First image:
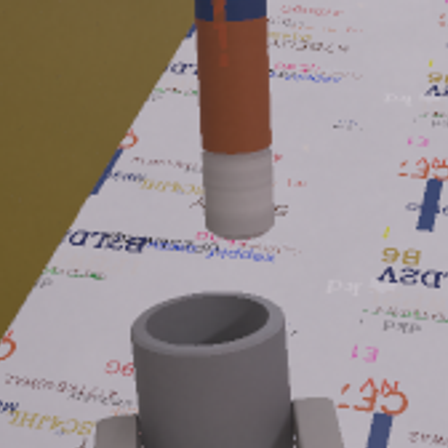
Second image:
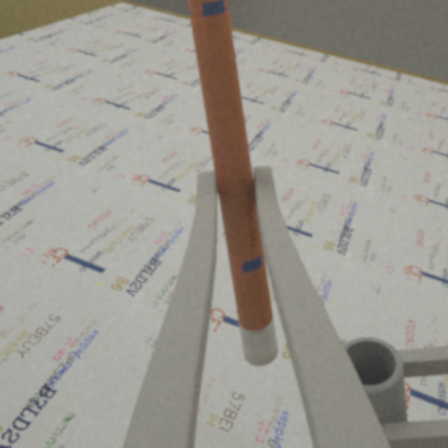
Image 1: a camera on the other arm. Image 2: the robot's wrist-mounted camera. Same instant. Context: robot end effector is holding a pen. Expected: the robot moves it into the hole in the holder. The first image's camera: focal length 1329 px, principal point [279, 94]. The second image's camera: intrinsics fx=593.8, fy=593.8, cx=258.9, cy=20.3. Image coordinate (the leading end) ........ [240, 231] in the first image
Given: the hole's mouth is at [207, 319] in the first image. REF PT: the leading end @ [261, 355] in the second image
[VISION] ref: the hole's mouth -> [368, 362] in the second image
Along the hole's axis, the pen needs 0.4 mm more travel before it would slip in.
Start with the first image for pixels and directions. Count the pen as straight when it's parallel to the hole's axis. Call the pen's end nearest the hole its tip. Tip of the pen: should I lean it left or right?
Right.

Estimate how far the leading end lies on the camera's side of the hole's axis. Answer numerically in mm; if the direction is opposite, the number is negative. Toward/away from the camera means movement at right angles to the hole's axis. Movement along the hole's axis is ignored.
-26.8

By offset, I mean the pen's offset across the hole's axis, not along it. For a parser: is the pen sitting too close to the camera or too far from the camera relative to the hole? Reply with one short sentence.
It is too far from the camera.

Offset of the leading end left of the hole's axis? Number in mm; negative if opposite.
-4.7

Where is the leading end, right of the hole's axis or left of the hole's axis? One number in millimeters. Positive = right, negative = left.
4.7
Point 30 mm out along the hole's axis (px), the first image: [183, 49]
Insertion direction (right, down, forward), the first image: [0.07, 0.97, 0.23]
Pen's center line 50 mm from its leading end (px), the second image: [235, 181]
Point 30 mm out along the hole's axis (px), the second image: [357, 260]
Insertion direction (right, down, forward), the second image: [0.13, 0.96, 0.26]
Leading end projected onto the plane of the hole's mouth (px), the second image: [261, 357]
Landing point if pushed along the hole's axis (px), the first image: [240, 234]
